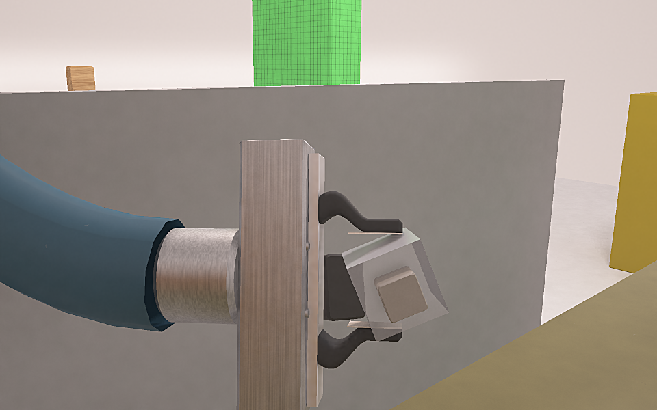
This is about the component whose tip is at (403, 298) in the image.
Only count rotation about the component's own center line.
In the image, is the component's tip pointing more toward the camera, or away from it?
Toward

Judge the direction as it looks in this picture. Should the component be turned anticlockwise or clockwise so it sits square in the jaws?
Clockwise

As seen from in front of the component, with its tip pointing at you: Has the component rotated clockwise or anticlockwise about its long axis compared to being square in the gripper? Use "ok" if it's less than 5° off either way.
Anticlockwise

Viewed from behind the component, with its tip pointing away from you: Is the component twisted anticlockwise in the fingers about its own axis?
No

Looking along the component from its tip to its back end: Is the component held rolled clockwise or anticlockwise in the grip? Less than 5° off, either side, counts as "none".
Anticlockwise
